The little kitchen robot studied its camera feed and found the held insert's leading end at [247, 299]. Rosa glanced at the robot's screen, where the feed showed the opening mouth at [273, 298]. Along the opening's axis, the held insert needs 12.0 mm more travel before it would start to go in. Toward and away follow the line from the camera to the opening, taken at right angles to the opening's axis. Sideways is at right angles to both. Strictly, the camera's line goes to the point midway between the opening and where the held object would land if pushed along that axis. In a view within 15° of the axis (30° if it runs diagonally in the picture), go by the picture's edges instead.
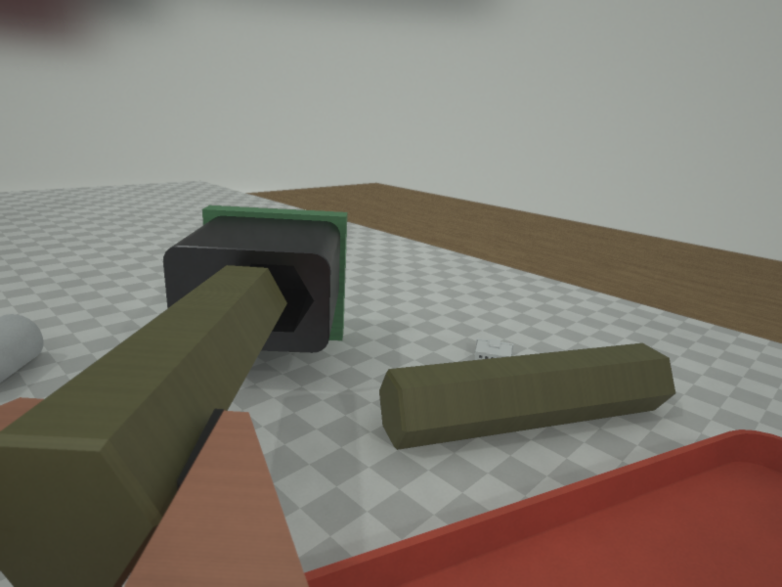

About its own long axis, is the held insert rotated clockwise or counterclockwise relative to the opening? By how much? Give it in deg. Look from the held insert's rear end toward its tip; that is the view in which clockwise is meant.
1 degree clockwise

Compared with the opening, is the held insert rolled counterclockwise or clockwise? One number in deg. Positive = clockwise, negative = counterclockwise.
1

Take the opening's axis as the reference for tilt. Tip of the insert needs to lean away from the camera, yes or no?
No

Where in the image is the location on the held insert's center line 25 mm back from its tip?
[231, 319]

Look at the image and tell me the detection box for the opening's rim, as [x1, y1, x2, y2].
[234, 263, 311, 332]

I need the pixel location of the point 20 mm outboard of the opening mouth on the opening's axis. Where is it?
[262, 317]

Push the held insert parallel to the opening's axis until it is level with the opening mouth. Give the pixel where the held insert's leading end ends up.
[254, 289]
